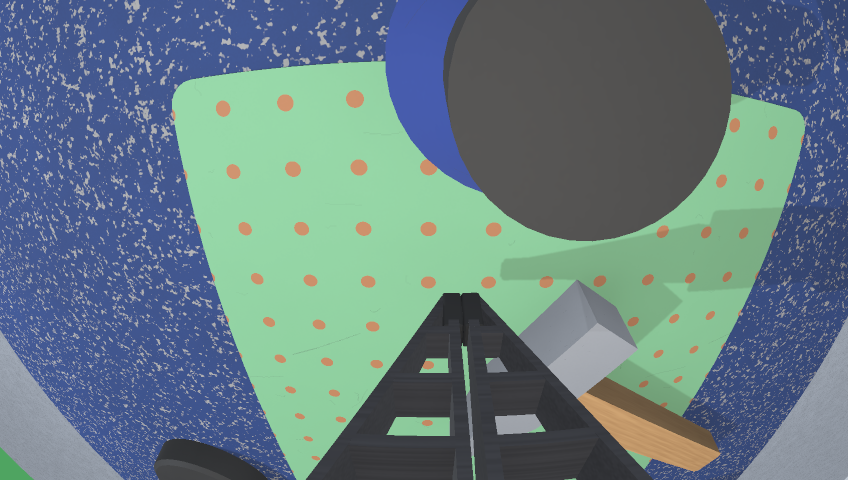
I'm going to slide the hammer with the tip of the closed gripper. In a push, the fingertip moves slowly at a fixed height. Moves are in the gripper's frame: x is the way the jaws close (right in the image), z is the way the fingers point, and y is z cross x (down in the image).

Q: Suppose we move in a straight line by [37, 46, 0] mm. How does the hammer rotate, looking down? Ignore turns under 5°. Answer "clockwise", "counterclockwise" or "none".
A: none

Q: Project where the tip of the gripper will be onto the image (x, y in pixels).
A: [543, 387]
